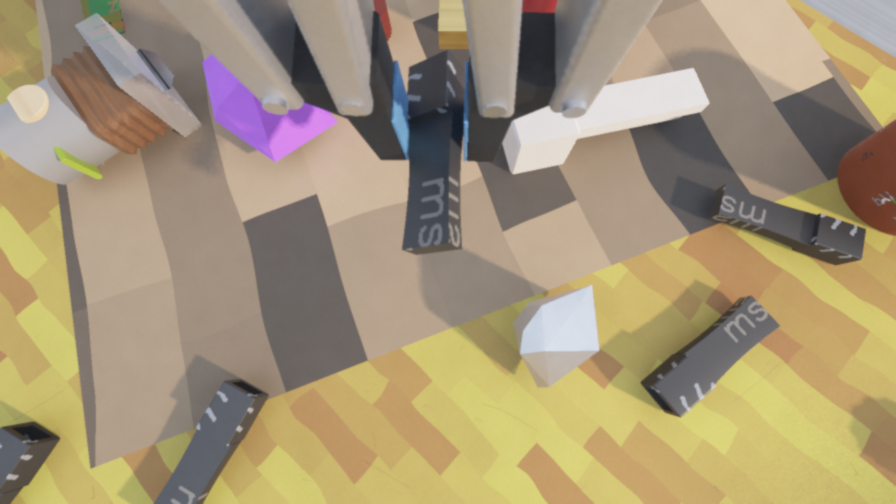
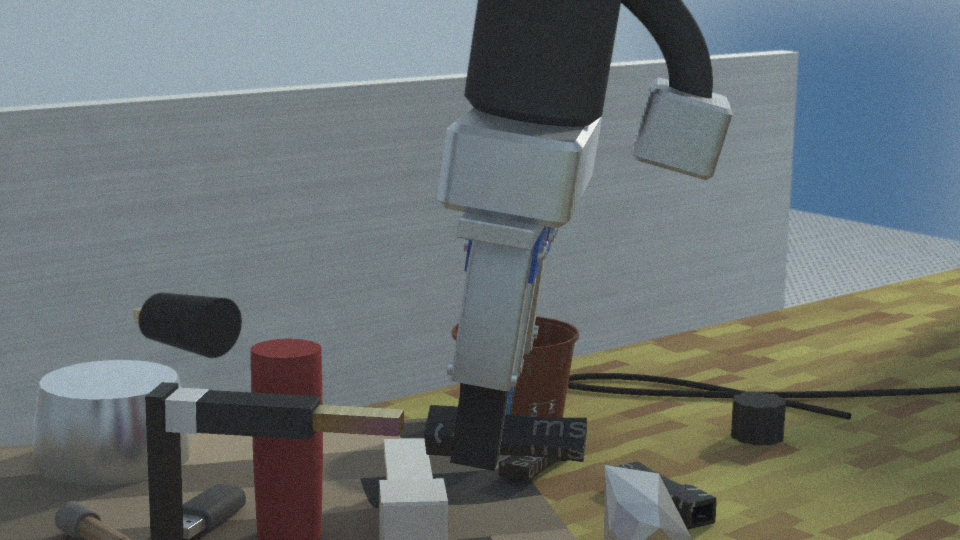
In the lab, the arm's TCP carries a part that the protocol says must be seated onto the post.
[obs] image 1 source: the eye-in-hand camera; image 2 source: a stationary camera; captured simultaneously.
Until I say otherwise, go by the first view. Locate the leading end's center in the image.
(438, 70)
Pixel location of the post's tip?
(455, 40)
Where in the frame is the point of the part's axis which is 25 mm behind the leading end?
(435, 148)
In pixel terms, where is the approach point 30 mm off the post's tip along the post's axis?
(452, 131)
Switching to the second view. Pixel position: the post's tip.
(401, 423)
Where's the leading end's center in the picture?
(428, 429)
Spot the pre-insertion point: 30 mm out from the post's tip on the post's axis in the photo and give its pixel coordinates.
(488, 428)
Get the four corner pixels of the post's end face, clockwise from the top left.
(404, 409), (404, 427), (398, 436), (398, 418)
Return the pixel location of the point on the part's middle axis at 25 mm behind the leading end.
(501, 434)
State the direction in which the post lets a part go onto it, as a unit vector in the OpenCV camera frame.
[-0.99, -0.04, 0.14]
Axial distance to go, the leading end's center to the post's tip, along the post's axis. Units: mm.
10.1 mm
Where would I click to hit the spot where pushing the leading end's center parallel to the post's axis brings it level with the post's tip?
(398, 427)
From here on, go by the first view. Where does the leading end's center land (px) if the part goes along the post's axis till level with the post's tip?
(439, 40)
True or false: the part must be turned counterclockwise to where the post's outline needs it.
False
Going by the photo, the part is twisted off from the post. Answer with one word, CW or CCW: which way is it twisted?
CCW
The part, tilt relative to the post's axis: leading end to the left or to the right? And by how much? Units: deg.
0°
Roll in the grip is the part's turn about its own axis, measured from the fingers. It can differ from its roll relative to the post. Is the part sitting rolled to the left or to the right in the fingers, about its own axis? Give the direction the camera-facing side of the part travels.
left
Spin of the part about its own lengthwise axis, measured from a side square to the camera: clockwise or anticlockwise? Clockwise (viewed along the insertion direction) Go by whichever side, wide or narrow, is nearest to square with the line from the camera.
anticlockwise
